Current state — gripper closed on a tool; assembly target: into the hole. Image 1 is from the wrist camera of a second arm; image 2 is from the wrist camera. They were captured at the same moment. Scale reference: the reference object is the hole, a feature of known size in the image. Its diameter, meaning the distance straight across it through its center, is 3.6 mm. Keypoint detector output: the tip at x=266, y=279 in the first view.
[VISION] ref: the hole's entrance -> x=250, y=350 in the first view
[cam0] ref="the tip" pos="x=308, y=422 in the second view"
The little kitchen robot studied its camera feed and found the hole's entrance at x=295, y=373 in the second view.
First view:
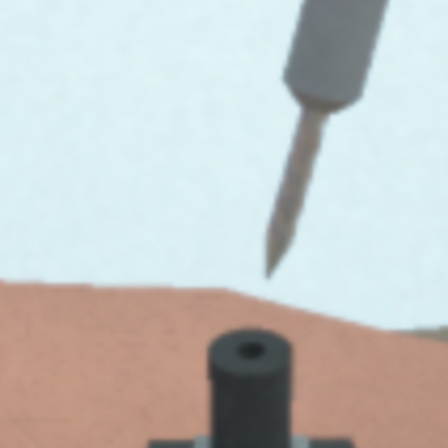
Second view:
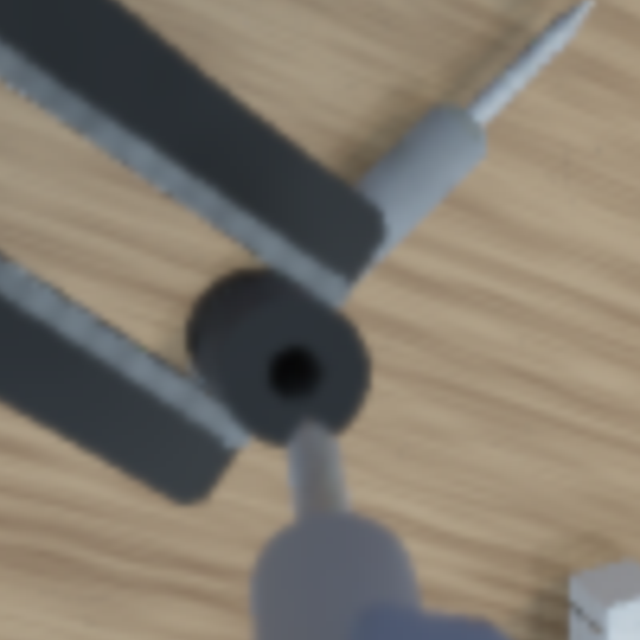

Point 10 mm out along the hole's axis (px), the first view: x=250, y=277
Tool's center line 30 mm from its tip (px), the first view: x=338, y=26
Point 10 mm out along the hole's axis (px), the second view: x=315, y=391
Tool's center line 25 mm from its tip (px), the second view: x=335, y=604
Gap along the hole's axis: 9.2 mm
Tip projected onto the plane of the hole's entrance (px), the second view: x=290, y=404
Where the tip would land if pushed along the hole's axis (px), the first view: x=266, y=346
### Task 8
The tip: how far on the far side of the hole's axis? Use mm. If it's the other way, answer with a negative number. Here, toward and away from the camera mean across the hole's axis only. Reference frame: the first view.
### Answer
+0.9
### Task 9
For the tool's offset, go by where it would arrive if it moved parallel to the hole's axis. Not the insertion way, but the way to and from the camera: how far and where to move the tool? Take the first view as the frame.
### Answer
0.9 mm closer to the camera
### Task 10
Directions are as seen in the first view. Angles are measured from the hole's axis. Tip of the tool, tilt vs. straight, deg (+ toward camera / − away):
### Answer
6°
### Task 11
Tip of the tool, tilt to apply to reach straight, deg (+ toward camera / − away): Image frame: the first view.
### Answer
-6°
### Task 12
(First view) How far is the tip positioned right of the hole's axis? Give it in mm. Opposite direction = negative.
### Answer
+1.8
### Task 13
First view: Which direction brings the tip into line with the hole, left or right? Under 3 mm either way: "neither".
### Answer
neither
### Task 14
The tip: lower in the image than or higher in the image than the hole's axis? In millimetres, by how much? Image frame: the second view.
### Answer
Lower, 2.0 mm
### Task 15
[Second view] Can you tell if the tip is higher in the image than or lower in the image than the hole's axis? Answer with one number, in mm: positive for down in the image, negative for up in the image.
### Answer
+2.0
